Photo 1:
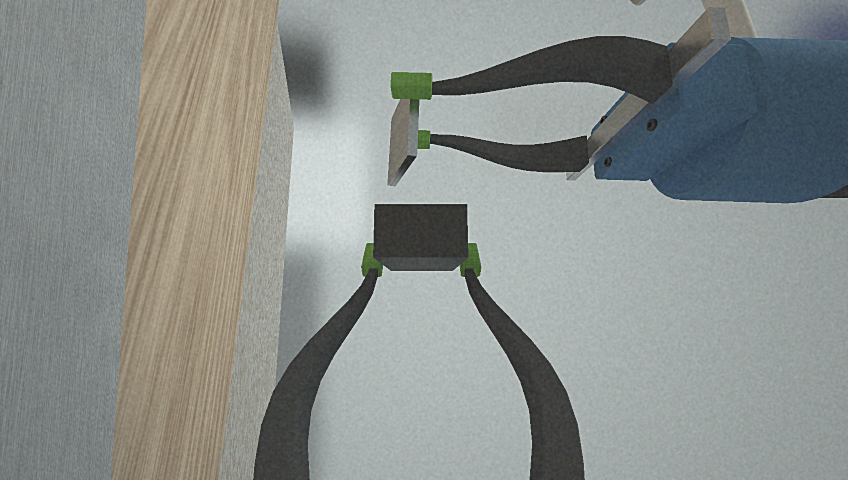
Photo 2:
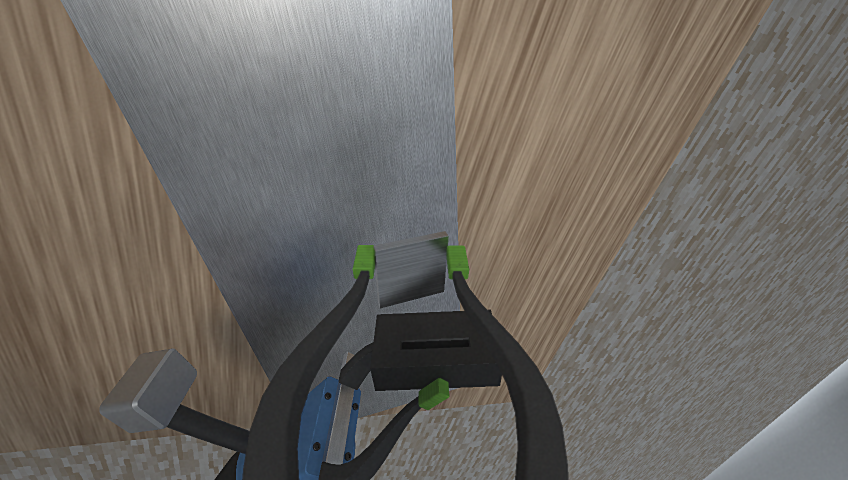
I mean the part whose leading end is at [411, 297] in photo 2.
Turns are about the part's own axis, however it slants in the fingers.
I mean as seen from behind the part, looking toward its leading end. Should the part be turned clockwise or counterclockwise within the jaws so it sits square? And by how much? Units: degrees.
Clockwise, 19°

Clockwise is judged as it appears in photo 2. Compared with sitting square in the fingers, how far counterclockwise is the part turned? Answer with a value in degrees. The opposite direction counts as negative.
+19
